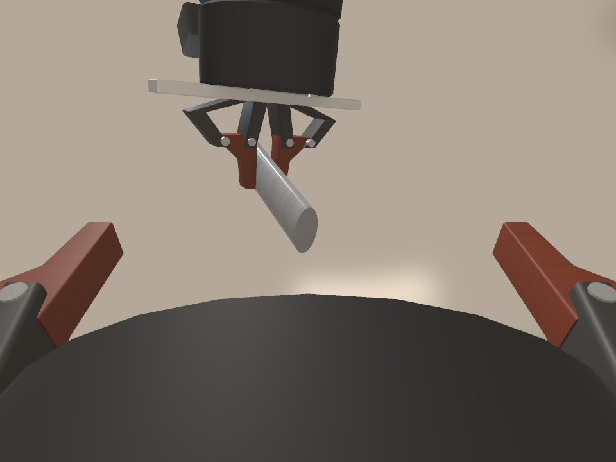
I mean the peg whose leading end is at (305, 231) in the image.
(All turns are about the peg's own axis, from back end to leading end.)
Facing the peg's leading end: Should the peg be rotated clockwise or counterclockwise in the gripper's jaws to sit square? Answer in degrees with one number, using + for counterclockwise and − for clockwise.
-11.1
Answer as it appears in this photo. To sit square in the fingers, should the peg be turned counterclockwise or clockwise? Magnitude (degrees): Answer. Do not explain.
Clockwise, 11.1°
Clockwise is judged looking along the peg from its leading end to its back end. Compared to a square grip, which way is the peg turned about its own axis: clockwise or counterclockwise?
Counterclockwise
